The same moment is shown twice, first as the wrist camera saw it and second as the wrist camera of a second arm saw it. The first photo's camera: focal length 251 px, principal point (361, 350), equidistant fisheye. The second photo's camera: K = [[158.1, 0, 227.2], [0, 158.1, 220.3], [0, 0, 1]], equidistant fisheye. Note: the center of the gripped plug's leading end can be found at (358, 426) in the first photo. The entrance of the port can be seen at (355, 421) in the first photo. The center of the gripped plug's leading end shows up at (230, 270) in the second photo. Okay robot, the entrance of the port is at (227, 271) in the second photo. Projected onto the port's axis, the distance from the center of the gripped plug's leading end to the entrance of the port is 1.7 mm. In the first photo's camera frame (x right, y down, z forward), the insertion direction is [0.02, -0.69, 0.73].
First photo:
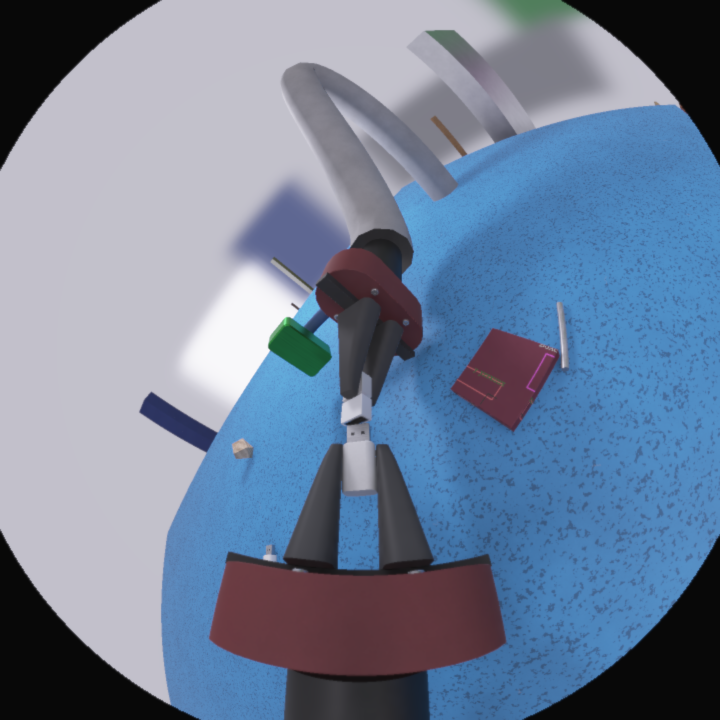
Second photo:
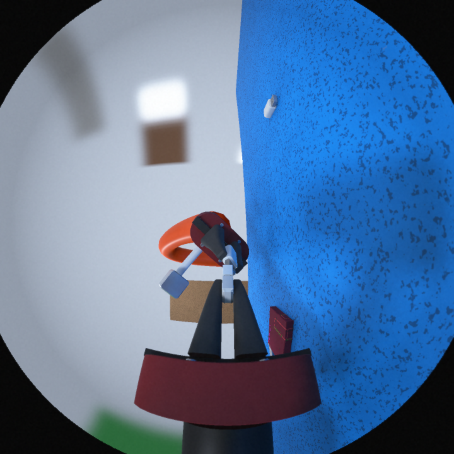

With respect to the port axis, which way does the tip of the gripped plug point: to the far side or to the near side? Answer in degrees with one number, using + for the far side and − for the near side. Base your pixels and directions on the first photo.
2

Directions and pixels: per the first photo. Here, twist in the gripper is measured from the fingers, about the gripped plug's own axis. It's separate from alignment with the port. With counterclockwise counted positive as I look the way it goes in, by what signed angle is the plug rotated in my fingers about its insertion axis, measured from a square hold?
14°
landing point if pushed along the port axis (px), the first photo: (358, 423)
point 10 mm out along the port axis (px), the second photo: (227, 265)

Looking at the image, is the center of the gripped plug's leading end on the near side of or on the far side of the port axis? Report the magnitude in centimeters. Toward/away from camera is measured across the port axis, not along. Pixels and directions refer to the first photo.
far side, 0.15 cm

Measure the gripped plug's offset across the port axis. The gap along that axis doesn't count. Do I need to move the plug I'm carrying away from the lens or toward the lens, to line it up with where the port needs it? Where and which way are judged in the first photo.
I need to move it toward the lens.
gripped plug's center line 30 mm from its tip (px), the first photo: (359, 478)
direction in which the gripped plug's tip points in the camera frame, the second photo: [0.00, 0.28, -0.96]

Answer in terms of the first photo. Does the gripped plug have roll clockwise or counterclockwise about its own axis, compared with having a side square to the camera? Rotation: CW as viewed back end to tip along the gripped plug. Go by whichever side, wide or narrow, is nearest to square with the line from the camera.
counterclockwise

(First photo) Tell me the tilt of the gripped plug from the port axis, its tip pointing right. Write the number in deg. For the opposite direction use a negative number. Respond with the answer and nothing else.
-2

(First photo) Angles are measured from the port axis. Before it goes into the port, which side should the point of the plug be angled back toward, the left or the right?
It should be angled back toward the right.
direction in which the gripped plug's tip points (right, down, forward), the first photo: [-0.02, -0.66, 0.75]
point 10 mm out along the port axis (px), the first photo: (355, 438)
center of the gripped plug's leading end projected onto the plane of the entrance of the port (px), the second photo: (230, 272)

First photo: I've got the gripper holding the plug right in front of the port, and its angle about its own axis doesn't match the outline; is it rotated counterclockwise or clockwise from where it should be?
It's rotated 30° clockwise from where it should be.

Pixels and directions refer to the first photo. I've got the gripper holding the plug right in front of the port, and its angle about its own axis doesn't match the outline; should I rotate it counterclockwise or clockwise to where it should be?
Rotate it 30° counterclockwise.
